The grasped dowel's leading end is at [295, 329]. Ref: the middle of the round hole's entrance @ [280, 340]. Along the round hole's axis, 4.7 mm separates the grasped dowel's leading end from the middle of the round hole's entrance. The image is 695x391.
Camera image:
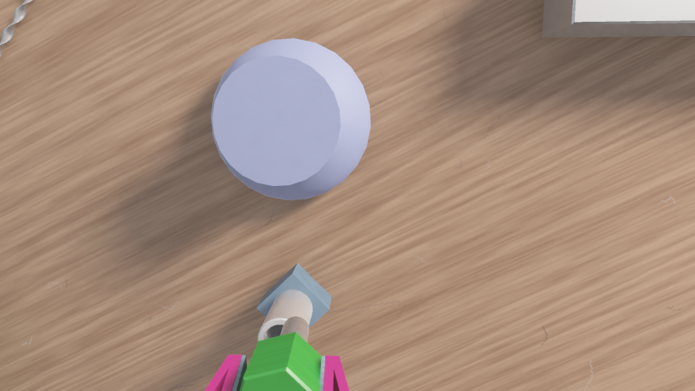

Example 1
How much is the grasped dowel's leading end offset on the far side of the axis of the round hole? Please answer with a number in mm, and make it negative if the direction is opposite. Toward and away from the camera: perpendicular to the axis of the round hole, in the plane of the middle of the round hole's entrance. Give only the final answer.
-7.1

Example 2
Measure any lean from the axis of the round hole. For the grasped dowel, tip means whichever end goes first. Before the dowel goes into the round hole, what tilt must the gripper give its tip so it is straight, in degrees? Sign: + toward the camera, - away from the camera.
+2°

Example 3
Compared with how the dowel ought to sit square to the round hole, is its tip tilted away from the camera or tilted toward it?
Away from the camera

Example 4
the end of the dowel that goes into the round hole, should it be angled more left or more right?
right

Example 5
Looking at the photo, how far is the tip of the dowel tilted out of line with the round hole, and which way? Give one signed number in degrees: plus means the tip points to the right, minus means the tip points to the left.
-2°

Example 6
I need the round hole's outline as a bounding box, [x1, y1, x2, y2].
[264, 325, 296, 356]

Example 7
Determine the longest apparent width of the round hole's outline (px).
33 px

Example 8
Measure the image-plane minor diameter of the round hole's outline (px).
31 px

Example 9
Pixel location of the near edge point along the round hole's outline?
[285, 326]

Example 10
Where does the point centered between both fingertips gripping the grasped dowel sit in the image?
[284, 372]

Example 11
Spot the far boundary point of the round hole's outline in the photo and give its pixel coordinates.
[275, 355]

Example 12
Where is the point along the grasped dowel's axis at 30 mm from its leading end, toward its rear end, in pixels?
[281, 386]

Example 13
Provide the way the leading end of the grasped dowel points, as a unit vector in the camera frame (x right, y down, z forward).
[0.00, -0.14, 0.99]

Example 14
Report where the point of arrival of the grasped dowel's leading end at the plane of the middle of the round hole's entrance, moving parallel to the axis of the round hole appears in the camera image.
[298, 322]
